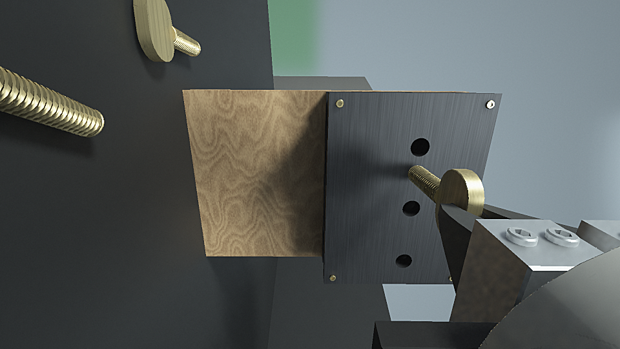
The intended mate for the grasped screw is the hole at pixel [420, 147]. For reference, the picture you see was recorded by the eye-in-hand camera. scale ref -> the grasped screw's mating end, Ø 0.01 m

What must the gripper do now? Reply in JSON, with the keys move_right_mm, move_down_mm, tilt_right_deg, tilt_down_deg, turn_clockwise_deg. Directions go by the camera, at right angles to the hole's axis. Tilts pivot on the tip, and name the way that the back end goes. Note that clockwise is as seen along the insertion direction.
{"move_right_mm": 1.4, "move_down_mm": -14.2, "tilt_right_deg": -1, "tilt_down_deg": 0, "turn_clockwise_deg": 0}
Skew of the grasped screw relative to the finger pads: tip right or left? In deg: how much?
2 degrees left
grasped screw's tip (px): (416, 173)
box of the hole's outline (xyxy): [410, 138, 429, 156]
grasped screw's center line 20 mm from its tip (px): (432, 186)
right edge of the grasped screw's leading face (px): (424, 173)
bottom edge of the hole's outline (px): (418, 156)
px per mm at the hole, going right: 1.8
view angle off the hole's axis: 26 degrees
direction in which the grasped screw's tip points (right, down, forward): [-0.01, -0.32, 0.95]
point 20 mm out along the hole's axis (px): (437, 156)
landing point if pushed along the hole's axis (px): (414, 172)
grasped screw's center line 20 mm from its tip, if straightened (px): (432, 186)
